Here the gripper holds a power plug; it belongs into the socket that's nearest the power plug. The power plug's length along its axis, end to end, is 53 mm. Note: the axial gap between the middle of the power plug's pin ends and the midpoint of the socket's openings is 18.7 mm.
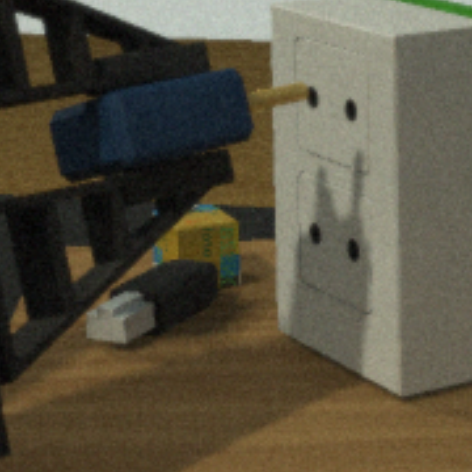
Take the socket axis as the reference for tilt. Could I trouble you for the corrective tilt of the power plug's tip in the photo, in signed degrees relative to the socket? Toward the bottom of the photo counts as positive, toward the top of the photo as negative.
+4°
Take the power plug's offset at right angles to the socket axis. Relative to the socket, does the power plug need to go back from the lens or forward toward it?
Back from the lens, 11 mm.
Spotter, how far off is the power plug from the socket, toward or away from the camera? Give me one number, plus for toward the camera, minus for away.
+11 mm
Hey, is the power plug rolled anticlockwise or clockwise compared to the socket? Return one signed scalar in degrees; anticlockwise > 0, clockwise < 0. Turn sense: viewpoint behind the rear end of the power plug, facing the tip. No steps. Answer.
17
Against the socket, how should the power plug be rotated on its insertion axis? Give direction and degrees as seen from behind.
Clockwise 17°
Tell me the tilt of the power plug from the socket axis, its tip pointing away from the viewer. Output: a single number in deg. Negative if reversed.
6
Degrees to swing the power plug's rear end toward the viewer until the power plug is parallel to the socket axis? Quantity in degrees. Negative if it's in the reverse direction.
-6
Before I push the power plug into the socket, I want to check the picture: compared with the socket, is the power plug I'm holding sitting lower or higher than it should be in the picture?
higher
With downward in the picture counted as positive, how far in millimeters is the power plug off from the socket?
-3 mm
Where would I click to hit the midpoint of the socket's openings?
[331, 104]
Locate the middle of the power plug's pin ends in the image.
[283, 97]
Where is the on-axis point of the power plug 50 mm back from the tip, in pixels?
[96, 137]
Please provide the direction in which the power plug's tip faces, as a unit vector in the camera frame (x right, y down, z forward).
[0.76, -0.14, 0.63]
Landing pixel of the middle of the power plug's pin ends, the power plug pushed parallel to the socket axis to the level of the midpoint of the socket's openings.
[351, 87]
